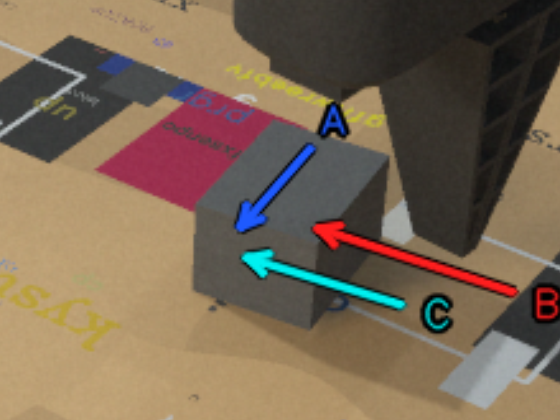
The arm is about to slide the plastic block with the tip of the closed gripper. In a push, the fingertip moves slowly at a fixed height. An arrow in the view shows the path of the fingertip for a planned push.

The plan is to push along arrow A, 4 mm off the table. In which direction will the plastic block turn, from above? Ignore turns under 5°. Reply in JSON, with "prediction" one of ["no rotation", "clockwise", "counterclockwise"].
{"prediction": "counterclockwise"}
